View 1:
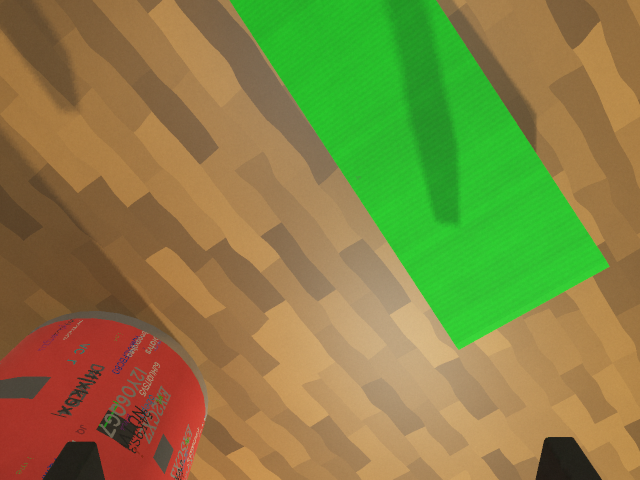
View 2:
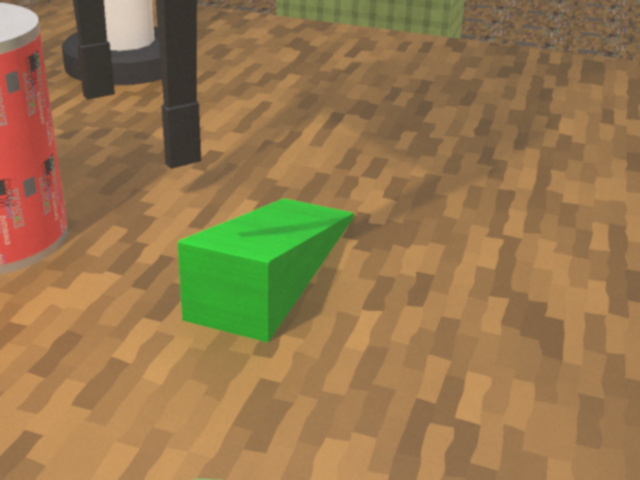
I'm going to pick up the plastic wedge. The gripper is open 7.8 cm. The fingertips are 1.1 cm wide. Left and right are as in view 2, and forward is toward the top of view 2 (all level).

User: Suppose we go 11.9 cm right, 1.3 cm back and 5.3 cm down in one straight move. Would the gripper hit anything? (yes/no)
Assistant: no
